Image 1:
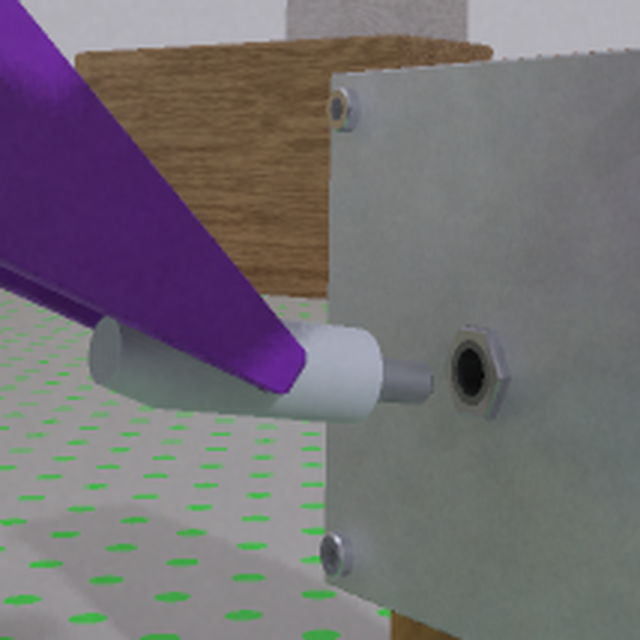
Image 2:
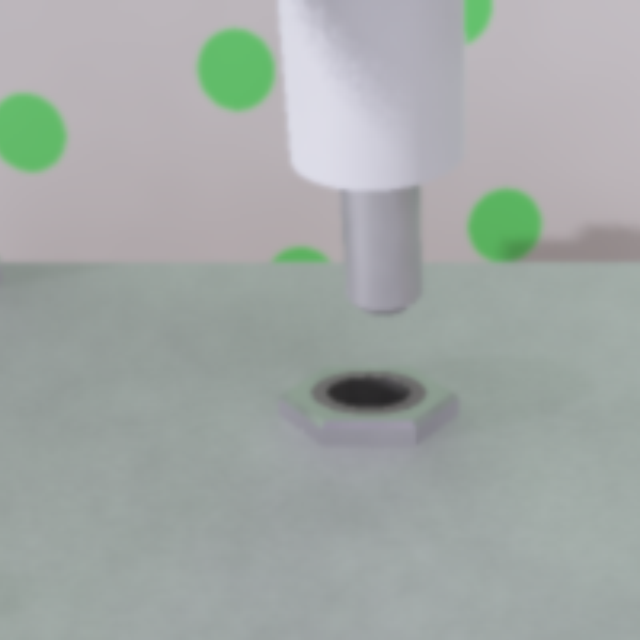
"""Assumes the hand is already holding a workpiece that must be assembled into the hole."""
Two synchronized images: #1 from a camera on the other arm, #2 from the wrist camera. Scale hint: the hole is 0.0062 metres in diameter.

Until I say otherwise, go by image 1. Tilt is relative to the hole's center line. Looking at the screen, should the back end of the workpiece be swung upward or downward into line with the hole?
downward
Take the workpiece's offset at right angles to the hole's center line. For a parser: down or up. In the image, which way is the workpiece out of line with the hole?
down
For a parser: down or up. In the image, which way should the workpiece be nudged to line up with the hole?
up
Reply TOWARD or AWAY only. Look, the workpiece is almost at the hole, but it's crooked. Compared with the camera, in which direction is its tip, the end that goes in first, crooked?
AWAY
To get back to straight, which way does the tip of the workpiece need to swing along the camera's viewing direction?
Toward the camera
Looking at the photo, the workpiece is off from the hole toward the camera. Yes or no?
No
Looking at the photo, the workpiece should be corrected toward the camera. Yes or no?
Yes
